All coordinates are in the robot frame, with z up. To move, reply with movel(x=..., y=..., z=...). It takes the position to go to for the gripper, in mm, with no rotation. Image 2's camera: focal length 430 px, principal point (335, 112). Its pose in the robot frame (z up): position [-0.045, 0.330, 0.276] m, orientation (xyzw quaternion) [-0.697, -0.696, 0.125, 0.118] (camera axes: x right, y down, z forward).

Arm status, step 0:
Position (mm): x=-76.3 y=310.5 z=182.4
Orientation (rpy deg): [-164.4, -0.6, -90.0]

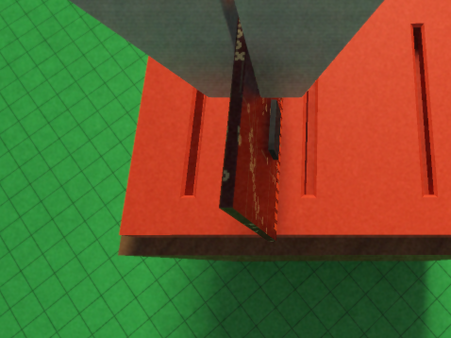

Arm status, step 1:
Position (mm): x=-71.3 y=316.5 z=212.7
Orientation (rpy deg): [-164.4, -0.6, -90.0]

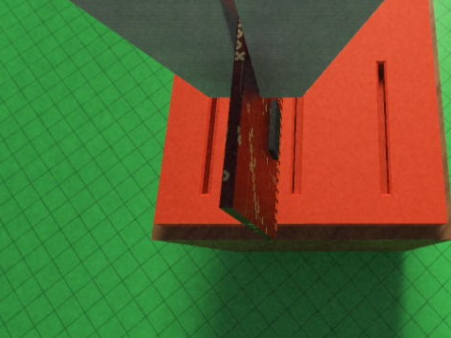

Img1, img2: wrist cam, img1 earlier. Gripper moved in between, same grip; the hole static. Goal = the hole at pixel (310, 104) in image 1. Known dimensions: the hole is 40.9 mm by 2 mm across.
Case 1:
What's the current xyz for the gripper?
x=-71.3 y=316.5 z=212.7

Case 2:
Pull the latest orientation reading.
[-164.4, -0.6, -90.0]

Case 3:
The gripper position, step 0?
x=-76.3 y=310.5 z=182.4

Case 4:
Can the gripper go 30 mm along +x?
movel(x=-41.3, y=316.5, z=212.7)
